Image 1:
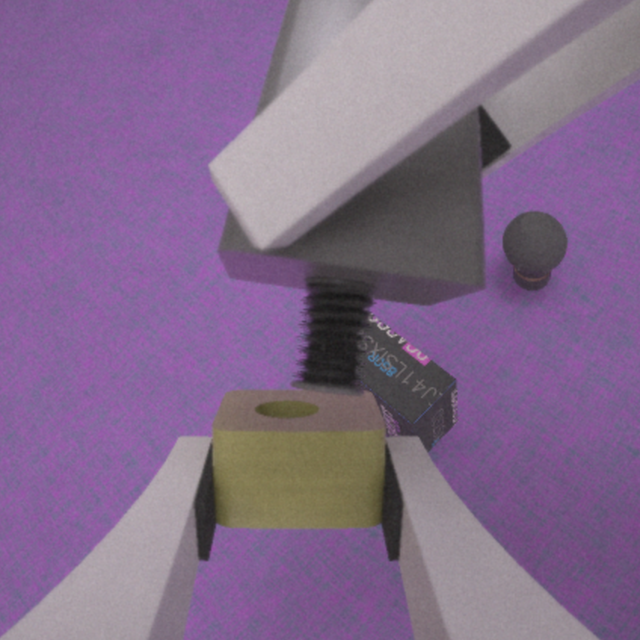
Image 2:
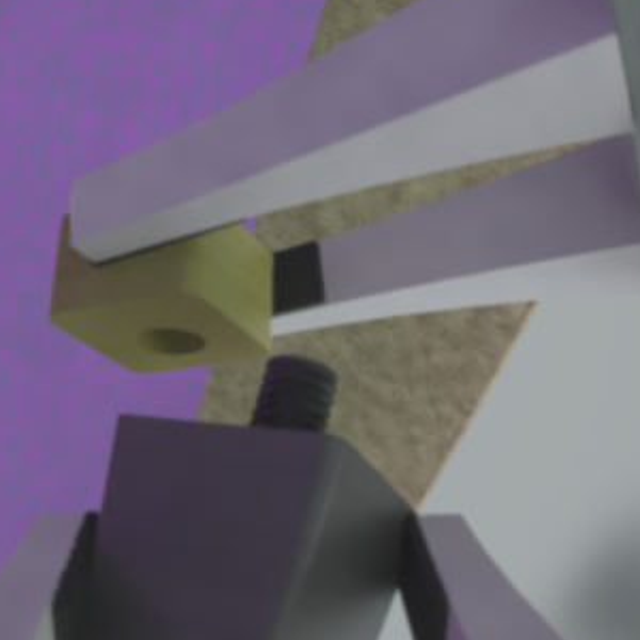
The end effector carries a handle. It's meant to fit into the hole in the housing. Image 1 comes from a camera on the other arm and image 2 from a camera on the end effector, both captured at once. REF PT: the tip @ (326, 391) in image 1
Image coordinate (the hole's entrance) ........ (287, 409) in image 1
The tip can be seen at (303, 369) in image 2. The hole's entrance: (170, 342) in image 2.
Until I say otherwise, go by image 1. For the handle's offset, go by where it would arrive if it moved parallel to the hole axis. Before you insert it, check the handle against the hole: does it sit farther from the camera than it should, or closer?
Closer
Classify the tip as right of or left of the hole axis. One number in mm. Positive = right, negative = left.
5.7
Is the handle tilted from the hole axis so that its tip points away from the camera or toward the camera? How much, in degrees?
Toward, 12°
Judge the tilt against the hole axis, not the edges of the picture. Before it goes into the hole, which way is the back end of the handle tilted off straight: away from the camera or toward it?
The back end is tilted 12° away from the camera.
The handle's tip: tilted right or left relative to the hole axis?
Left
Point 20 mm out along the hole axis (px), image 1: (286, 288)
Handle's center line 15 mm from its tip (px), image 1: (341, 275)
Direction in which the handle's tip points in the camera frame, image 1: [-0.13, 0.98, -0.12]
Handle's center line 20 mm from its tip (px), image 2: (263, 516)
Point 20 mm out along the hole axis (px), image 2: (162, 474)
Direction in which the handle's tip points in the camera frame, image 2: [0.26, -0.87, 0.42]
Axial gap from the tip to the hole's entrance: 9.1 mm
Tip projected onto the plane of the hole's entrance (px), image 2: (304, 304)
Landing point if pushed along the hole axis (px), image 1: (326, 457)
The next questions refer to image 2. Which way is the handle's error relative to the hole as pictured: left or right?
Right
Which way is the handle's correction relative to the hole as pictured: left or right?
Left
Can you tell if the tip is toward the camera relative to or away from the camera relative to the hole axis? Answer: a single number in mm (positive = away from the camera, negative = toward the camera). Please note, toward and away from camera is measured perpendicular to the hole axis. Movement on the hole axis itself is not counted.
-15.7
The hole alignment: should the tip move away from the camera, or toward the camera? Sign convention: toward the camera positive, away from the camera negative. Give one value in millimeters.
-15.7
